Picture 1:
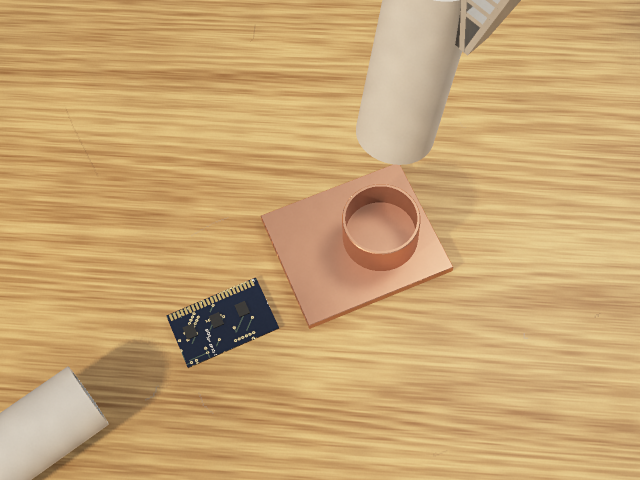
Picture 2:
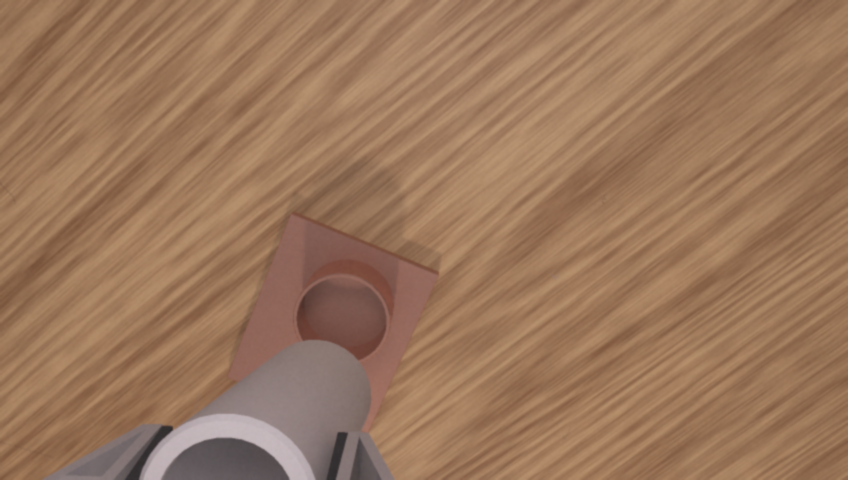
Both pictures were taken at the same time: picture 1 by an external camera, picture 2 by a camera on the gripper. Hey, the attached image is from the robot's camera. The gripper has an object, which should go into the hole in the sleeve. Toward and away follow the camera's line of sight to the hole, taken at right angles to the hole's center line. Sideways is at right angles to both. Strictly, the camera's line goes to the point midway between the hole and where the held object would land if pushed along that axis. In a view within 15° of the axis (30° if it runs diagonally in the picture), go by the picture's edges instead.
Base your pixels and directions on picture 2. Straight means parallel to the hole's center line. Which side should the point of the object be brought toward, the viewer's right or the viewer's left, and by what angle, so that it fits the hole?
The viewer's left, 5°
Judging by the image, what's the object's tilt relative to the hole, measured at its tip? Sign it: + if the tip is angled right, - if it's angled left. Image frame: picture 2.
5°
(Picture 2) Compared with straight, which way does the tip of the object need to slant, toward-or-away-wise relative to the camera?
Toward the camera
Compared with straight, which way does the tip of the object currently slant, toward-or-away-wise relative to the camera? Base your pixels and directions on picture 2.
Away from the camera
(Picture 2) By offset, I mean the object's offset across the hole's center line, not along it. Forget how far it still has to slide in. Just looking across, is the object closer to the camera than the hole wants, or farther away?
closer
